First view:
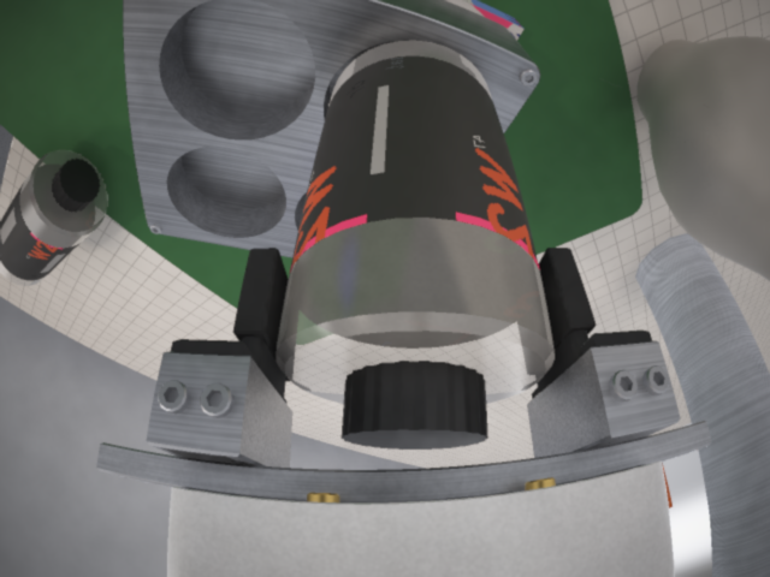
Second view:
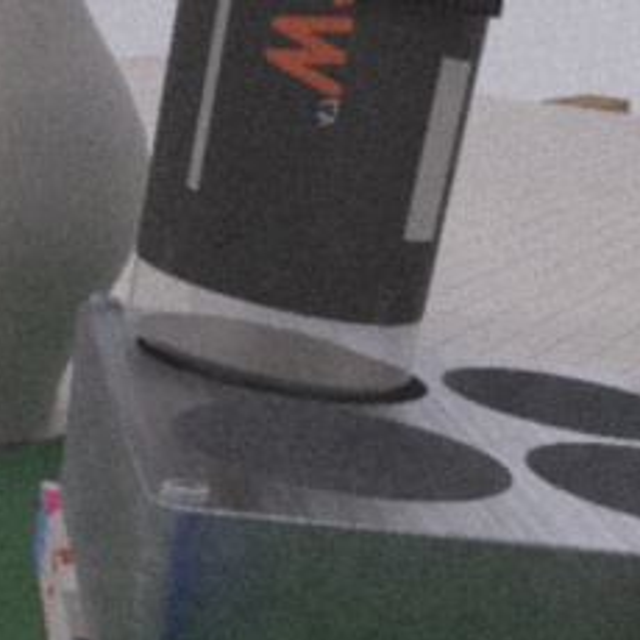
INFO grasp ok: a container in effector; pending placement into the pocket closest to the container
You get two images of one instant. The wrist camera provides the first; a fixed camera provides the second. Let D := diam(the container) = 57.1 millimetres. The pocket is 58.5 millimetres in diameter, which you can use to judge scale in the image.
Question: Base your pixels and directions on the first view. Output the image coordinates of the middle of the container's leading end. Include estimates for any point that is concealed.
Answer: [411, 110]
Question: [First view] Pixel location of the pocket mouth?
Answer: [403, 113]
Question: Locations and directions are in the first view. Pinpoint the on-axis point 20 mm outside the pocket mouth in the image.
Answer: [406, 145]
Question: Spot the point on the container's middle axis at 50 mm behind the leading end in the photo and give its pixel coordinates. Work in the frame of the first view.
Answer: [413, 211]
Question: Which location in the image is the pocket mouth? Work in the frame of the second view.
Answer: [285, 364]
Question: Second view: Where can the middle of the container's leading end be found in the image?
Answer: [268, 352]
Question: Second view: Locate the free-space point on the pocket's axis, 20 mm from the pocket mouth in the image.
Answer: [299, 265]
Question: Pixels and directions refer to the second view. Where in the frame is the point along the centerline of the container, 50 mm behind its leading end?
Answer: [317, 102]
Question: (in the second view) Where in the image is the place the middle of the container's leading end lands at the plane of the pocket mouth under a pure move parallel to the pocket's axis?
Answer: [267, 360]
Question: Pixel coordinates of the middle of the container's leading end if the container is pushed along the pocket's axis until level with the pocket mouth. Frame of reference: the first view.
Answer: [411, 108]
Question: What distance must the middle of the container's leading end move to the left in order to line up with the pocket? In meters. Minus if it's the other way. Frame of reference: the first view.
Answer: +0.0028
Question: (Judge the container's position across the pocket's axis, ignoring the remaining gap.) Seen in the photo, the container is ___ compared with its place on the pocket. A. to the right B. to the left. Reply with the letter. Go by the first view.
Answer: A
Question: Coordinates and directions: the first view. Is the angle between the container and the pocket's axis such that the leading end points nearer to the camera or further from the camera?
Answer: Nearer
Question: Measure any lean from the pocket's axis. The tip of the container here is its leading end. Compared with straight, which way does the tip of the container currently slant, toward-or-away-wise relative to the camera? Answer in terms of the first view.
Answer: Toward the camera
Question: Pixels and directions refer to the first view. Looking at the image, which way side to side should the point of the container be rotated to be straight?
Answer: Left
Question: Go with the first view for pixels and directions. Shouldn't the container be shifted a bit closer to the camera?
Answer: No
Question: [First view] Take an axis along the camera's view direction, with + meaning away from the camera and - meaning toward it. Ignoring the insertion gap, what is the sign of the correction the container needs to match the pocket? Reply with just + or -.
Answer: +
